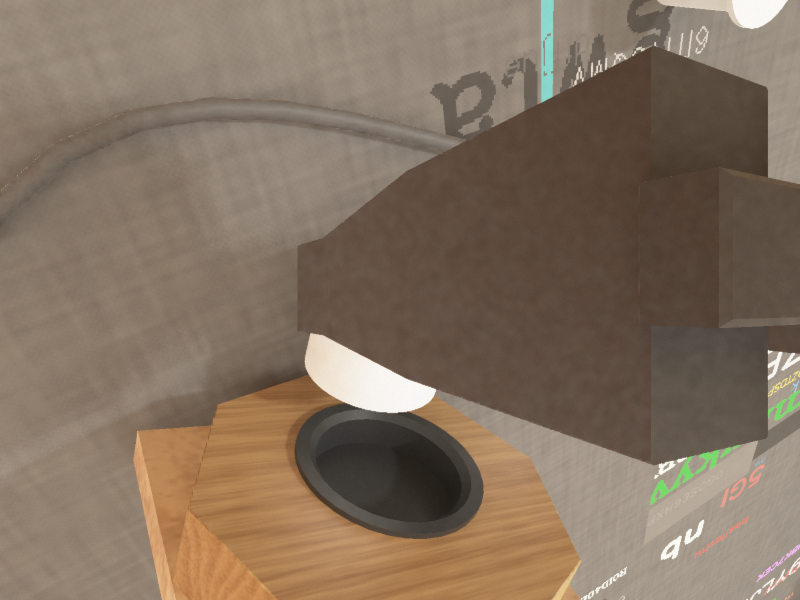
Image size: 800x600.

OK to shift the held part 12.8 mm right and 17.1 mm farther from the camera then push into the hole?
Not yet. That move goes the wrong way. Swing the held part's tail end 3° farther from the camera, pivoting on its leading end. Shift the held part 12.8 mm right and 17.1 mm closer to the camera. Then push it straight in.
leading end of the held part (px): (371, 370)
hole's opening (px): (391, 459)
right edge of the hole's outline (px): (463, 483)
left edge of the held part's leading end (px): (307, 350)
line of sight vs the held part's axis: 59°
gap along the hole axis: 13.8 mm
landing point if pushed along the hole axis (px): (358, 410)
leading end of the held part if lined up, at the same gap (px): (406, 416)
